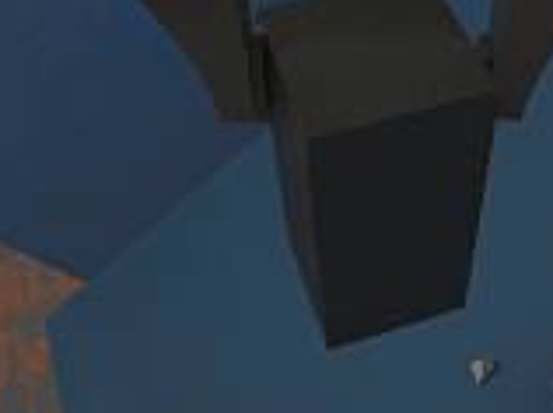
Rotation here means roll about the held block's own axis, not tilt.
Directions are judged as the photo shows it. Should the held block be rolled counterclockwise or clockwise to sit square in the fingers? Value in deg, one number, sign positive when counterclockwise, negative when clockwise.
-19

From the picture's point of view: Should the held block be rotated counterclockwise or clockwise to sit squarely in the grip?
clockwise

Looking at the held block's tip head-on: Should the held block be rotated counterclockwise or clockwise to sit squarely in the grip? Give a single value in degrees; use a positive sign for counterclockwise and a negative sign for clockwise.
19

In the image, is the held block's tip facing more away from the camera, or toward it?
away
